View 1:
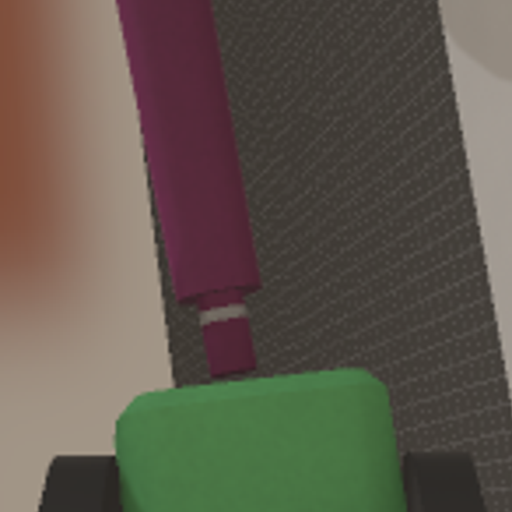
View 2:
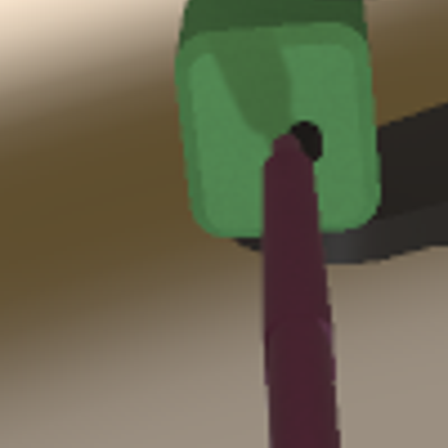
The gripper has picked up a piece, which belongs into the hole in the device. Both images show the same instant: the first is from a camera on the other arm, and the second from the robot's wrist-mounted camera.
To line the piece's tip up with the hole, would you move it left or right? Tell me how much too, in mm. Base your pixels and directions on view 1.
Right, 0.2 mm
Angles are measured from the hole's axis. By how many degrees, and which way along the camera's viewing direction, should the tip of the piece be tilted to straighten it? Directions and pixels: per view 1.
2° toward the camera
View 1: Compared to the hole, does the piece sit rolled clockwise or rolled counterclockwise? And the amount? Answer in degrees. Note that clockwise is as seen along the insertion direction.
Clockwise, 4°
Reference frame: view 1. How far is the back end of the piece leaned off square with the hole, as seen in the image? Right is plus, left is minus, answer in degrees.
-3°
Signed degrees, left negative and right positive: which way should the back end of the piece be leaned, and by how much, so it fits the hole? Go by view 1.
+3°
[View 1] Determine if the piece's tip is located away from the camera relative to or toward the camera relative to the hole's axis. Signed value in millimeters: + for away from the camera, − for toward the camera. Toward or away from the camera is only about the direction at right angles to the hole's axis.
1.8
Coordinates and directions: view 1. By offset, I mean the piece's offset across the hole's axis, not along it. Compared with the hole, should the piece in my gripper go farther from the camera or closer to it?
It should go closer to the camera.
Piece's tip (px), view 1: (234, 373)
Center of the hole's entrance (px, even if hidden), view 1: (239, 392)
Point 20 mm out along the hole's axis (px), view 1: (208, 158)
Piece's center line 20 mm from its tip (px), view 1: (190, 144)
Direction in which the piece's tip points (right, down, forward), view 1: [0.19, 0.94, -0.28]
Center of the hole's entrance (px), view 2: (305, 142)
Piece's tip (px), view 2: (286, 152)
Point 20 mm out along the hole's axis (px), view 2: (306, 237)
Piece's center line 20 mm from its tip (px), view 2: (293, 261)
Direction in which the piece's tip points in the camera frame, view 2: [-0.02, -0.42, 0.91]
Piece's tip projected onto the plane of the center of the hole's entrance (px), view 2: (286, 144)
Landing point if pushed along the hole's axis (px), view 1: (237, 396)
